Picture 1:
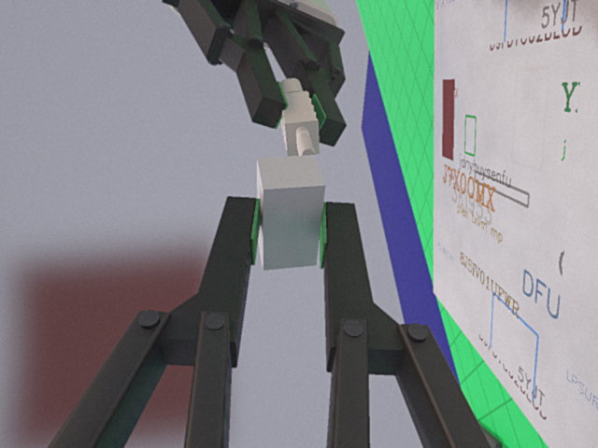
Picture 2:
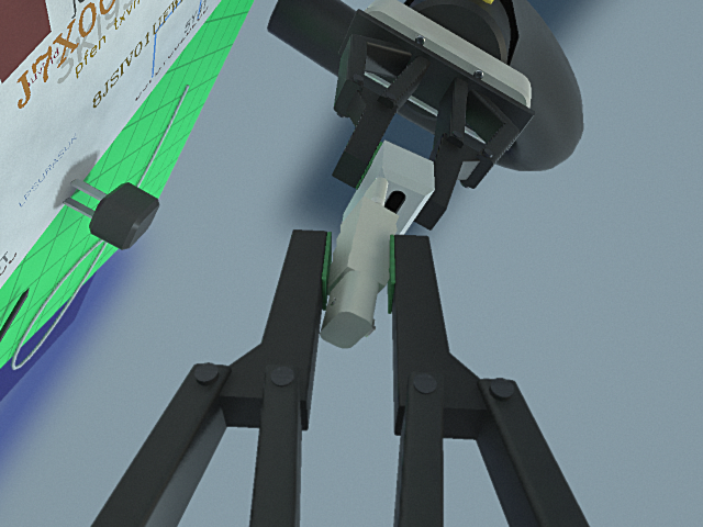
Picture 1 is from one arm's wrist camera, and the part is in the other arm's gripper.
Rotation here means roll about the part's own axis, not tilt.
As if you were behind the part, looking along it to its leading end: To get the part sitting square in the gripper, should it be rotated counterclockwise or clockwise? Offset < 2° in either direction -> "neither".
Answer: Counterclockwise
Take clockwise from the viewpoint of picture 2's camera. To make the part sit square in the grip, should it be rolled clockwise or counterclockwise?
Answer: Counterclockwise
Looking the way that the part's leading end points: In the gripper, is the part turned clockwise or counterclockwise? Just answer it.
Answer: Clockwise
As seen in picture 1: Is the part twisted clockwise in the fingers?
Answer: No
